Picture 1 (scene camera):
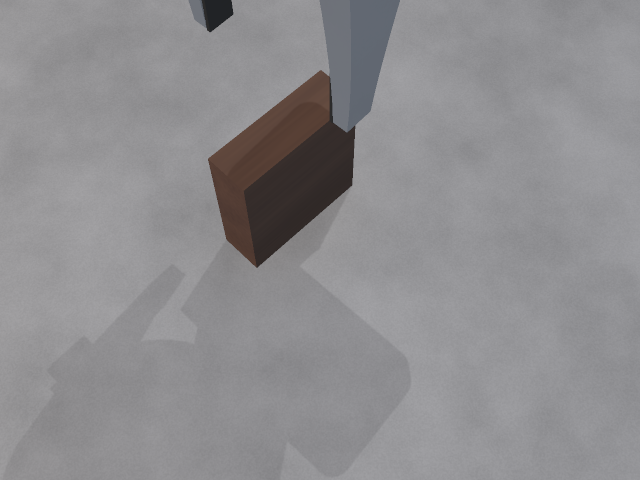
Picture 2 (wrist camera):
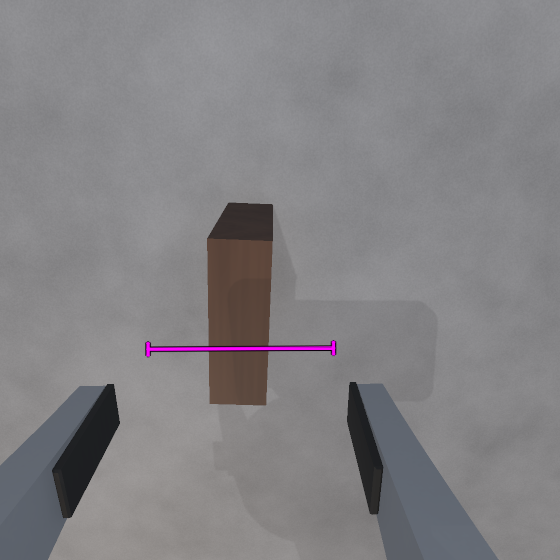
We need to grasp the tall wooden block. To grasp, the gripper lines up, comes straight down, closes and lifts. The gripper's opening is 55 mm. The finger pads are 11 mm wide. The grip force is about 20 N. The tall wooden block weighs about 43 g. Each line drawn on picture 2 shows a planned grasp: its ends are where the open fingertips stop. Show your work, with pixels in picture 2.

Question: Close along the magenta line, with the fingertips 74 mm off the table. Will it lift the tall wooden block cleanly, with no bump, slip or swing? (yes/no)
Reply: Open fingertips: [148, 349] and [333, 348]
Way in: clear.
Between the pads: nothing. They close 11 mm short of it.
Answer: no
